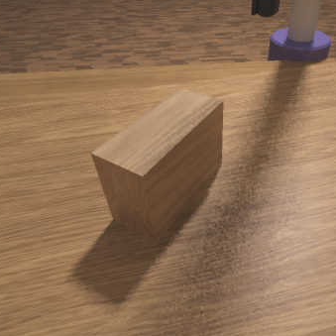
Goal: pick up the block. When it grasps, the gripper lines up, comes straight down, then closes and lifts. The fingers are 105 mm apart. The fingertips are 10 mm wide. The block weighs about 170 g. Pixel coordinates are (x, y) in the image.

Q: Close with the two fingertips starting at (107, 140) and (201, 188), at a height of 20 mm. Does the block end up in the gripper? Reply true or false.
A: true
